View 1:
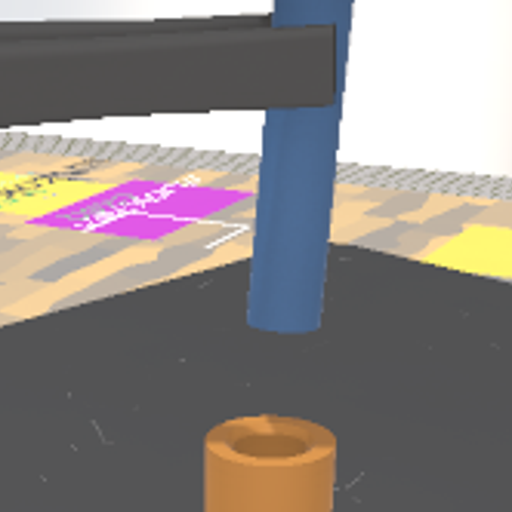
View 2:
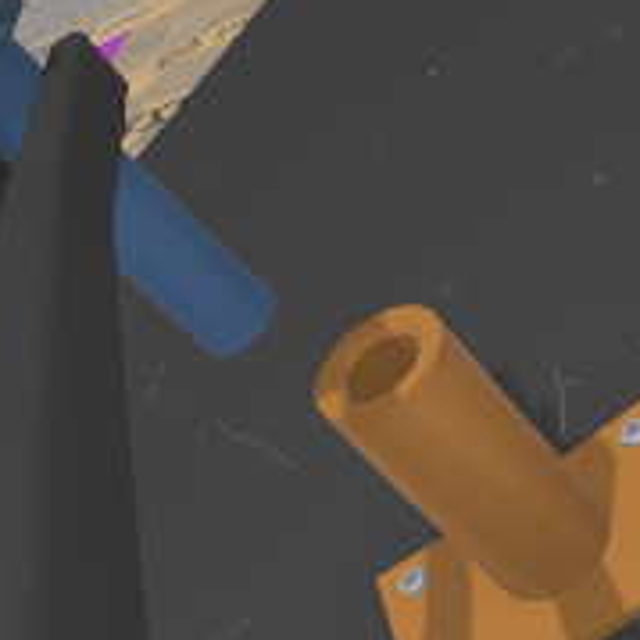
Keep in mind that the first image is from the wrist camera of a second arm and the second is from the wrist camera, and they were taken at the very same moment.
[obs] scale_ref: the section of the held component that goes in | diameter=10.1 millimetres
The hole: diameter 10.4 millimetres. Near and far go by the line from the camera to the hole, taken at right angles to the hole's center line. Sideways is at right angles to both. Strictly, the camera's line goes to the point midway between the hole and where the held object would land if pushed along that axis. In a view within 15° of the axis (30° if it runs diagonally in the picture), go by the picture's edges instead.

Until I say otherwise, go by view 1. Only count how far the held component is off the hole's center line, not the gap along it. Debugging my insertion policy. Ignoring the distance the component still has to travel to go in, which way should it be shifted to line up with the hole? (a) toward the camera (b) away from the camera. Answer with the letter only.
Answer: a

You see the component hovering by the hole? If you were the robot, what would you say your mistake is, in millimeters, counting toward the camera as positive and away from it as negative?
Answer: -9 mm

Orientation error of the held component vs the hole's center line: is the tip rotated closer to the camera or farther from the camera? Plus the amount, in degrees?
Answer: 5 degrees closer

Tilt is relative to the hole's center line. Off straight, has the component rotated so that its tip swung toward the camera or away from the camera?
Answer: Toward the camera
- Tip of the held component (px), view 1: (283, 323)
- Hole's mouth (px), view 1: (270, 440)
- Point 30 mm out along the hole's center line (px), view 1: (278, 222)
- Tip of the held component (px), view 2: (244, 324)
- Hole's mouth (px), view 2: (376, 361)
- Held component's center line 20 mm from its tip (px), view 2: (124, 212)
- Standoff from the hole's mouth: 14 mm
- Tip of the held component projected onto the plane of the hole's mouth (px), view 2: (310, 394)
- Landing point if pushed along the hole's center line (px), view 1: (279, 414)

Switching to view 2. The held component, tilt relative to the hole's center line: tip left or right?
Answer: Right

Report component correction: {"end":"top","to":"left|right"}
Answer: {"end":"top","to":"right"}
